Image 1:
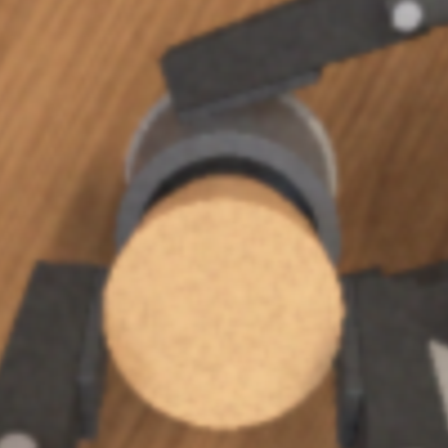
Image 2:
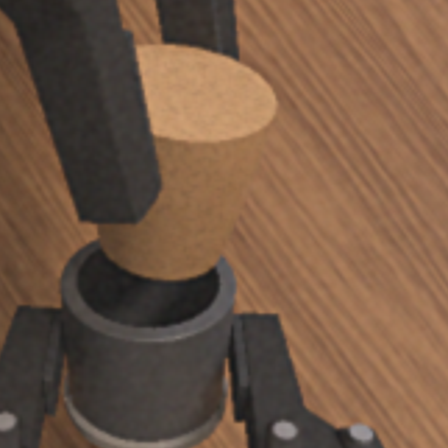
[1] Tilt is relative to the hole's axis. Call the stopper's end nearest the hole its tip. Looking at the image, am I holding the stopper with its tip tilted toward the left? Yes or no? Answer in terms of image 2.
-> Yes

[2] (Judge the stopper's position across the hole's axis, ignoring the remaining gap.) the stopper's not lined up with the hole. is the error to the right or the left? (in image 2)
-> to the right

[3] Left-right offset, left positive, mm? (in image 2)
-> -2.5 mm
